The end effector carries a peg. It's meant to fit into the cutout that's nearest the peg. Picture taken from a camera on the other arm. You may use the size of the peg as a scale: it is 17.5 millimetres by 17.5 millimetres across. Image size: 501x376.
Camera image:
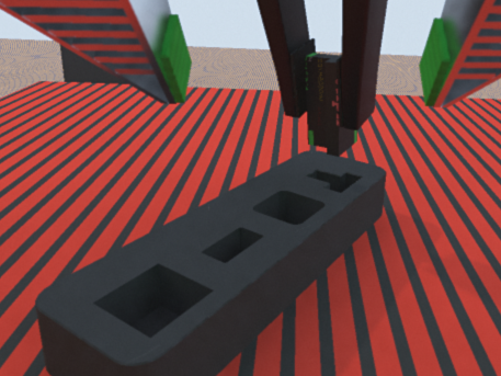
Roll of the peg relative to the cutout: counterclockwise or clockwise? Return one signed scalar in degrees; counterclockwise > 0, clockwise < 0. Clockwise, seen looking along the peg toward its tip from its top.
2
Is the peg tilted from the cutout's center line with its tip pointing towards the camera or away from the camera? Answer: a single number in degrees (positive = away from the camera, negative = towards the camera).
3
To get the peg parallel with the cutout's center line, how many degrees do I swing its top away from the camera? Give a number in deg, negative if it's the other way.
3
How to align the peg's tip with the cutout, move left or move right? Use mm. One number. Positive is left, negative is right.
-2
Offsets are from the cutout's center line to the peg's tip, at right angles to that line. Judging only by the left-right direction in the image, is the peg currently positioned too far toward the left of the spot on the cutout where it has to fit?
Yes
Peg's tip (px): [329, 145]
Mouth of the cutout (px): [331, 178]
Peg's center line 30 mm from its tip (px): [328, 76]
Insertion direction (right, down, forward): [-0.04, 0.95, 0.32]
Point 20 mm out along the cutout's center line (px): [334, 134]
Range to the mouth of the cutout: 21.0 cm
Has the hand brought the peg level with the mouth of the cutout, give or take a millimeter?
No
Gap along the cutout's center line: 16 mm
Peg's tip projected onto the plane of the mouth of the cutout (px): [327, 179]
